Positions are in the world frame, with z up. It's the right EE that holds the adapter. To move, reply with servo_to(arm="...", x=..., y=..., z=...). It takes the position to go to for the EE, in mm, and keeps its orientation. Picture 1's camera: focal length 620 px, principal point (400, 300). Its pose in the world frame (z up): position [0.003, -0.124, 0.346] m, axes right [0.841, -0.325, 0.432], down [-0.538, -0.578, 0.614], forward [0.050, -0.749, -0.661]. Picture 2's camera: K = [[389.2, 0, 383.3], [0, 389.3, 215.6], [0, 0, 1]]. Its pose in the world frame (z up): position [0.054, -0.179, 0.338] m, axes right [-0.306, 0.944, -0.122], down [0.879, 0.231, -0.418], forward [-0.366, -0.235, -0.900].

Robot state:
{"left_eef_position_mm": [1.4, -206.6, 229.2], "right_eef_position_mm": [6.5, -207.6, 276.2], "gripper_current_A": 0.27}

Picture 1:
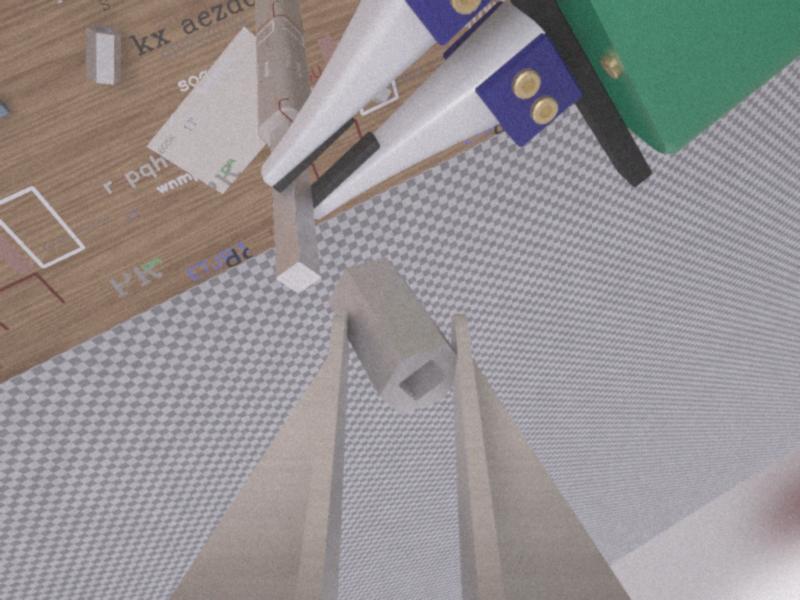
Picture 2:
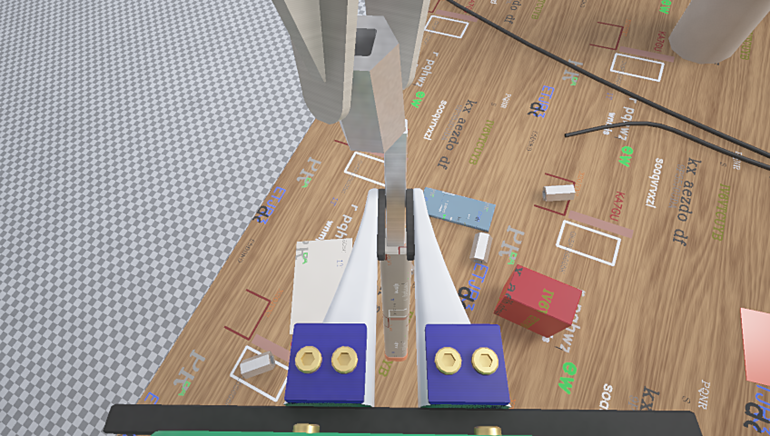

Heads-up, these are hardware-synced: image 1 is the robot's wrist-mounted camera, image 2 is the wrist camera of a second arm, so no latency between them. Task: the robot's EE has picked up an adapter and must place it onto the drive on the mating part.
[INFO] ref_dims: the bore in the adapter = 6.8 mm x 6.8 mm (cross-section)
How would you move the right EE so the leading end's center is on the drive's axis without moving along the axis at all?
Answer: servo_to(arm="right", x=-5.7, y=-206.3, z=272.4)
